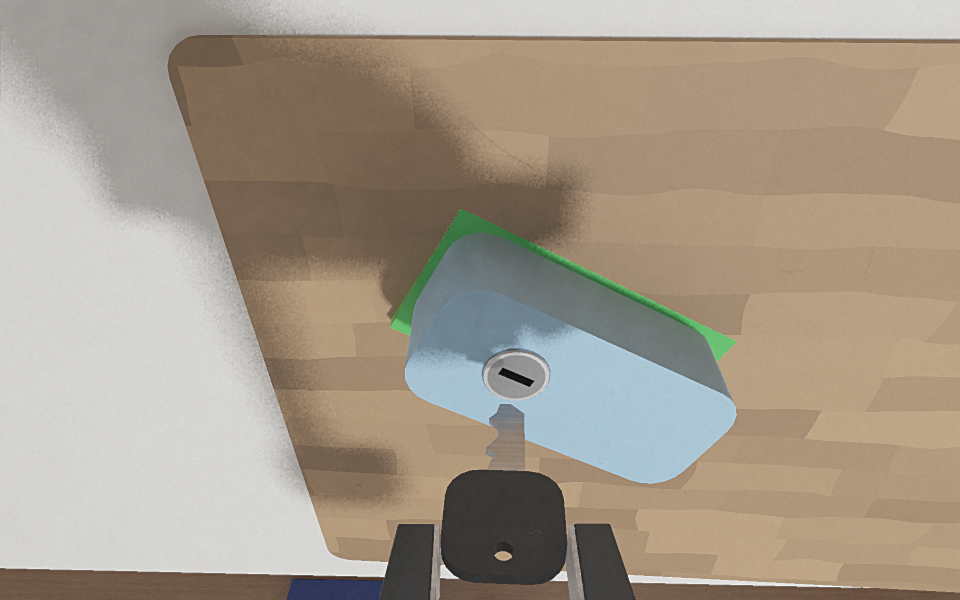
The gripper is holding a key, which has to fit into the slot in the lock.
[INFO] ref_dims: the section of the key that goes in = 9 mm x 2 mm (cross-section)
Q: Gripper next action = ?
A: Turn the key 28° clockwise, as seen from its rear end. Shift the key 3.0 mm right and 1.7 mm to the far side. Then guide it straight in.
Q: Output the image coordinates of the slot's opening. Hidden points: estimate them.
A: (516, 377)
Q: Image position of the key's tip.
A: (505, 407)
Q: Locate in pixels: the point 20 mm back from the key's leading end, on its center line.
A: (504, 472)
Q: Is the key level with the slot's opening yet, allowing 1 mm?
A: No
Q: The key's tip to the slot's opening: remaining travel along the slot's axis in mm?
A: 12.2 mm
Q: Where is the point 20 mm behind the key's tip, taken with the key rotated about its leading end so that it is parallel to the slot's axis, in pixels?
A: (507, 473)
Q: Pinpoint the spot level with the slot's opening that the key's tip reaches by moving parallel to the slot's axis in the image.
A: (504, 372)
